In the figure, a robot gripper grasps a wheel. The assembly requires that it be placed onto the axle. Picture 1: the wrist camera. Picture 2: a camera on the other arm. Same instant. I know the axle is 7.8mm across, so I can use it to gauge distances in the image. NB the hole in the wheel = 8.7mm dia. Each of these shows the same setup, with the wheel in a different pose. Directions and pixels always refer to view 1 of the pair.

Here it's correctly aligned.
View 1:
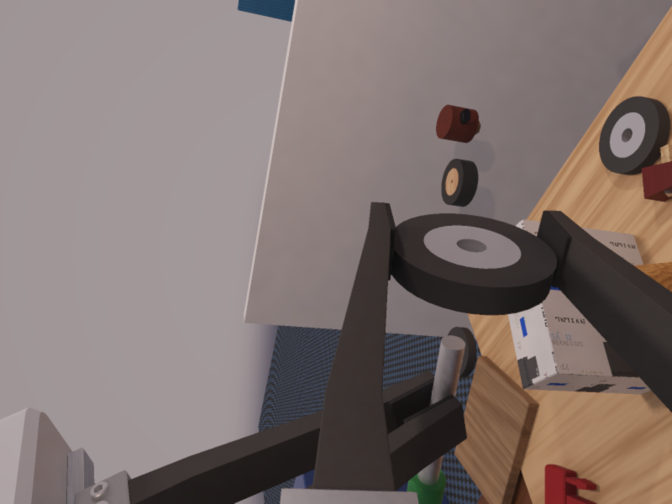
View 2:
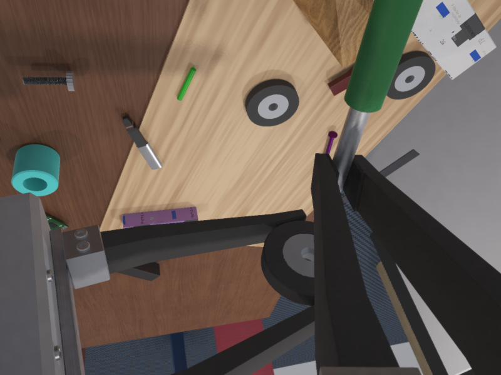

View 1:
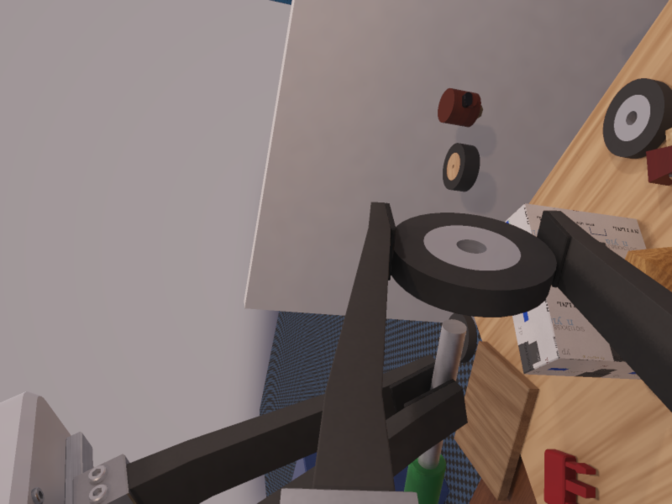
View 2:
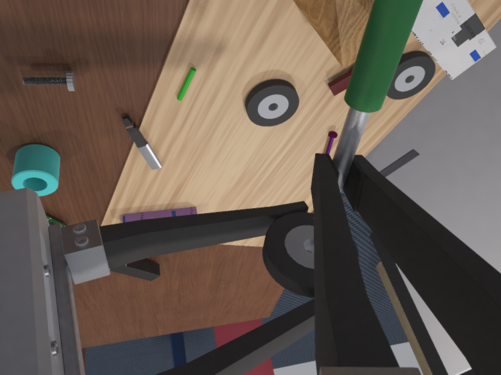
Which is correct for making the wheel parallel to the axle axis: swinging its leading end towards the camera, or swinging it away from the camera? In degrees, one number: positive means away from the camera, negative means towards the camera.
0
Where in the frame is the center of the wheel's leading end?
(466, 272)
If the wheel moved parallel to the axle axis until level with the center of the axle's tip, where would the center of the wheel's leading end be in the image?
(455, 326)

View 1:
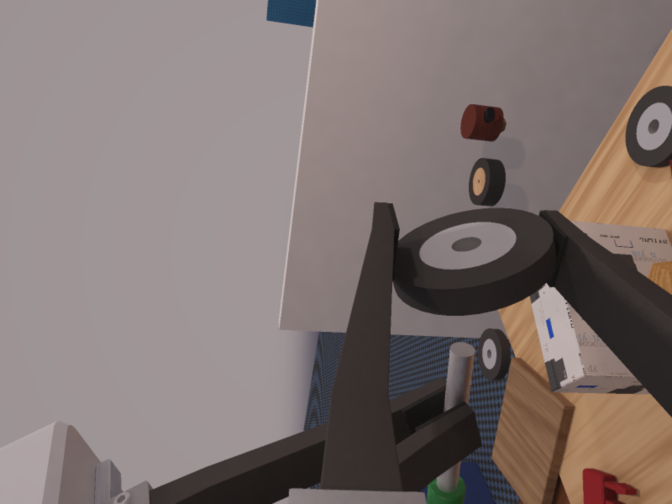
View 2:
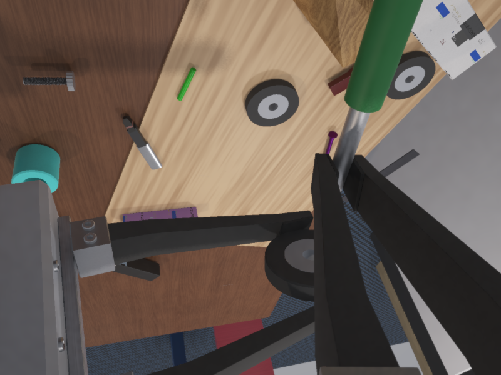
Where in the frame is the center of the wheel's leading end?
(472, 270)
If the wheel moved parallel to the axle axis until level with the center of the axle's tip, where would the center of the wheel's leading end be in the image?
(463, 346)

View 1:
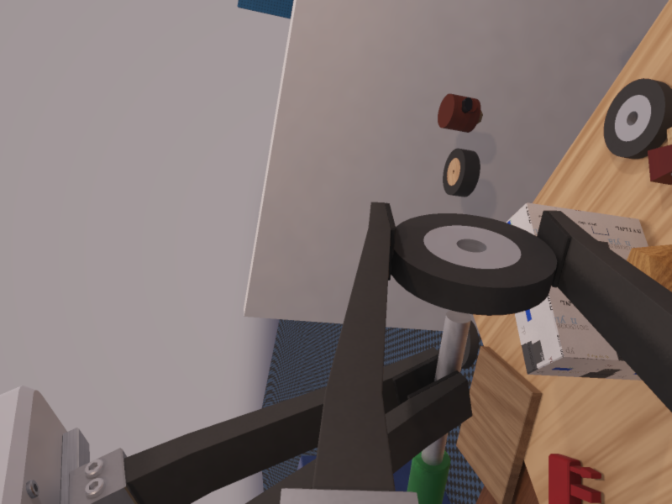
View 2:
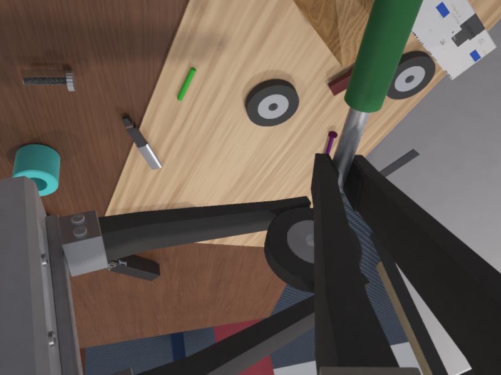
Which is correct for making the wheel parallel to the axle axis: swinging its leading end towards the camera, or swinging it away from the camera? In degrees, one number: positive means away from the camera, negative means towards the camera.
0
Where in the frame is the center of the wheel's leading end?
(466, 272)
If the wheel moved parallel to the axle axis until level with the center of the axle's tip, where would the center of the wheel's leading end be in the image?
(458, 315)

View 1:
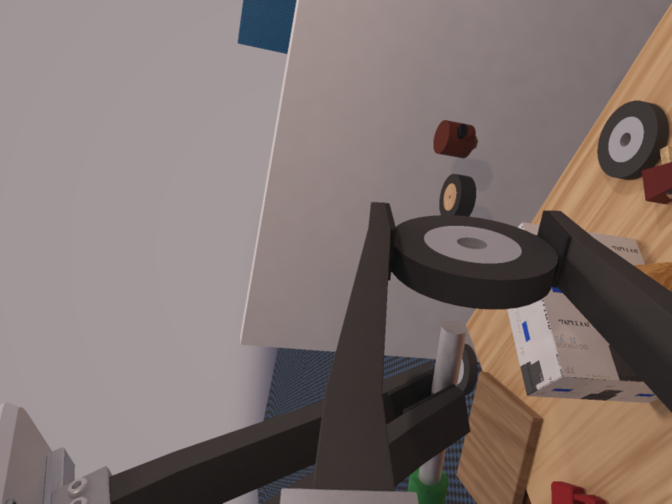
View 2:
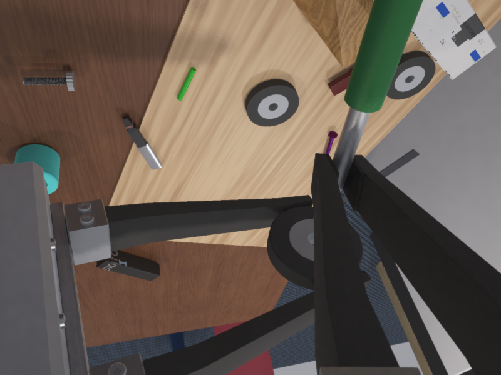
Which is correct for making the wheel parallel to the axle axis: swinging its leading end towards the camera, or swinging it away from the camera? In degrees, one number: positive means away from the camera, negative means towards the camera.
0
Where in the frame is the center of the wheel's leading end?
(467, 271)
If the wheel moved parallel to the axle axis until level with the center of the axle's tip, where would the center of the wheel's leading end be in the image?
(458, 322)
